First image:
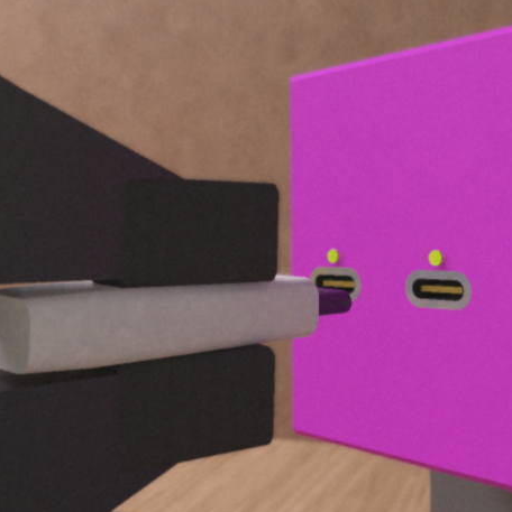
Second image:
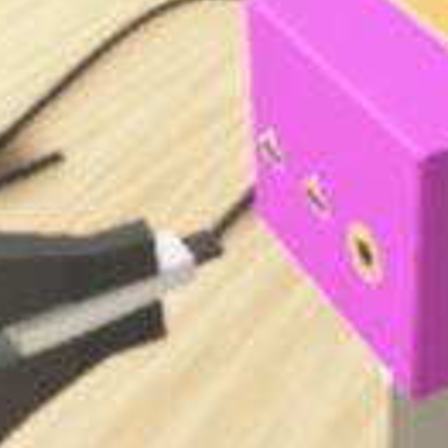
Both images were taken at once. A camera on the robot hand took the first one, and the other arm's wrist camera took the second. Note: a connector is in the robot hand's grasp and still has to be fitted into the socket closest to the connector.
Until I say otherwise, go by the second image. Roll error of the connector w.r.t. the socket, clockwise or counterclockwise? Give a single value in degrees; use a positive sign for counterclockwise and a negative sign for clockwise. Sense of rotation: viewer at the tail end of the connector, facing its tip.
-3
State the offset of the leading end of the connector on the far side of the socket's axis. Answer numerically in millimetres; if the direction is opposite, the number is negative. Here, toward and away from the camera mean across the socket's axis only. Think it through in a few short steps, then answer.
The second image: tip at x=214, y=241, socket at x=316, y=200
The first image: tip at x=324, y=299, socket at x=437, y=289
Let g be the gap along the axis, d the offset away from the second image's camera, and s the offset downward in the second image
s ≈ 1.2 mm
In the second image it looks 20.5 mm out along the axis: 0.93 g + 0.37 d = 20.5
In the first image it looks 0.2 mm across the axis (down is positive): 0.57 d + 0.82 s = 0.2
Solving: g = 22.6 mm, d = -1.4 mm
=> -1.4
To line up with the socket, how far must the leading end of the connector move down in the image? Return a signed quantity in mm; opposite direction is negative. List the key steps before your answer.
Tip at x=214, y=241, socket at x=316, y=200
Gap along the axis ≈ 22.6 mm
Pushed straight in, it lands at x=320, y=204
Its miss has a component of 5.9 px down in the image
Scale that way ≈ 5.06 px/mm
Offset = 5.9 / 5.06 = 1.2 mm
=> -1.2
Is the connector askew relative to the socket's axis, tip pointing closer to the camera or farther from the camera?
farther
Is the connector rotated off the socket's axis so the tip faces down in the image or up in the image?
up
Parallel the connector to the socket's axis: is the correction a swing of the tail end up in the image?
yes
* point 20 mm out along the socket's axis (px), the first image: x=329, y=297
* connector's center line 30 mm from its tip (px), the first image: x=100, y=320
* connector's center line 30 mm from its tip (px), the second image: x=64, y=306
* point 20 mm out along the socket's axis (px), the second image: x=223, y=232
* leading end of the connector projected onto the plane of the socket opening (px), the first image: x=448, y=290
